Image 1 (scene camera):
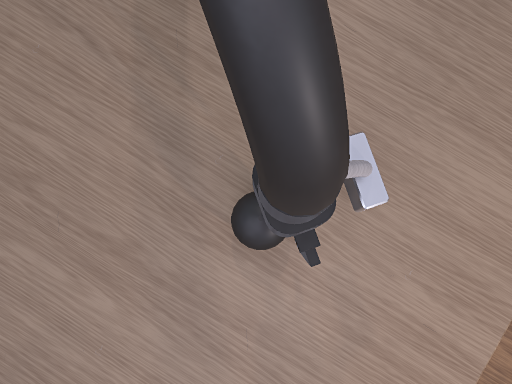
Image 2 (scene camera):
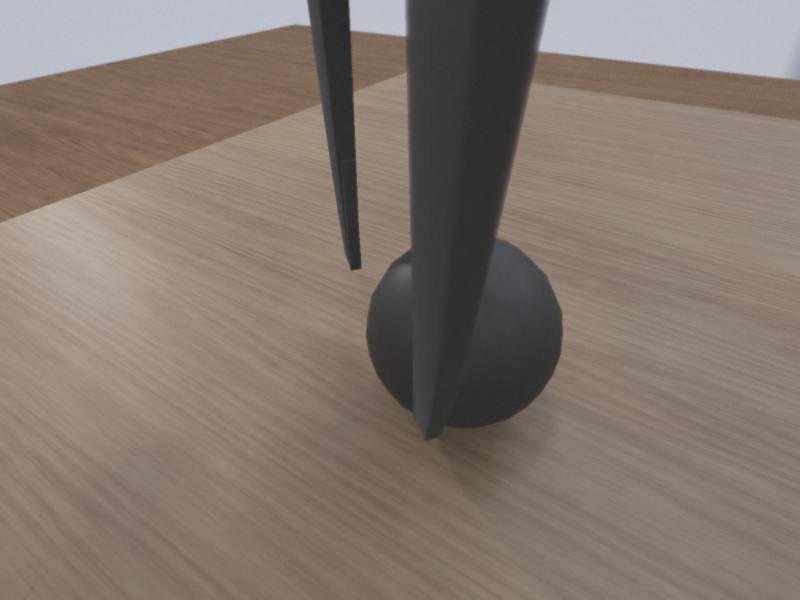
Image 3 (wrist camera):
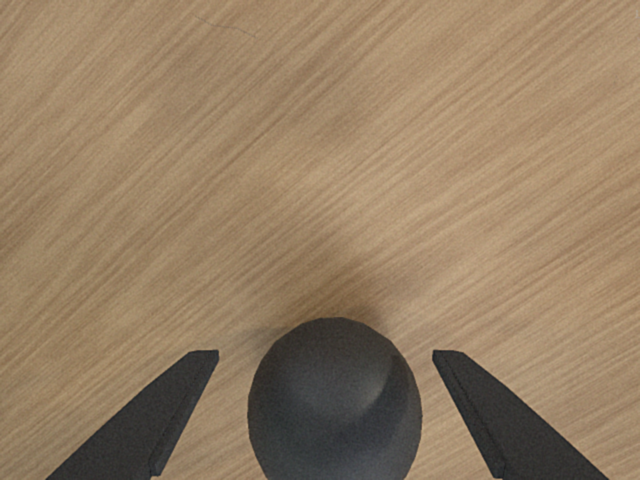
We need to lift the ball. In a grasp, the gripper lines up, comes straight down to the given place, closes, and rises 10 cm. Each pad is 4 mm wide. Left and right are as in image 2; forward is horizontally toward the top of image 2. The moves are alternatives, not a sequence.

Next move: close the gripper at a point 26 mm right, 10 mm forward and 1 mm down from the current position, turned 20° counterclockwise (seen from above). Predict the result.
It's held firmly, and lifts cleanly.

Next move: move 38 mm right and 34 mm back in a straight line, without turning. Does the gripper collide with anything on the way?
Yes.

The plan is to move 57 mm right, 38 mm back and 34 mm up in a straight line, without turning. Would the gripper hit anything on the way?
Yes
